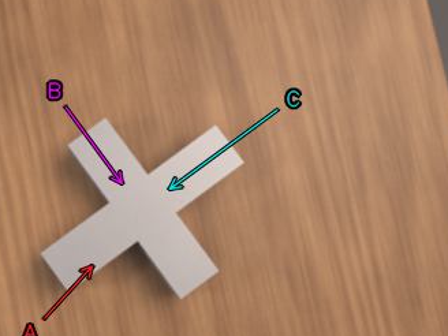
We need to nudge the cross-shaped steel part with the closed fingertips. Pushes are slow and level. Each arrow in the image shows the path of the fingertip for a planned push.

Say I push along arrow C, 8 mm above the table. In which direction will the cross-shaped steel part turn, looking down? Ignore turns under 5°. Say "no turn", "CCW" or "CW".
no turn

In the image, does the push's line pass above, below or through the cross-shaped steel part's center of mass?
Through it

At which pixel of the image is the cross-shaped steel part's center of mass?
[140, 208]

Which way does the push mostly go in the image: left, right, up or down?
left

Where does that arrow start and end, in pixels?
From [277, 109] to [169, 188]
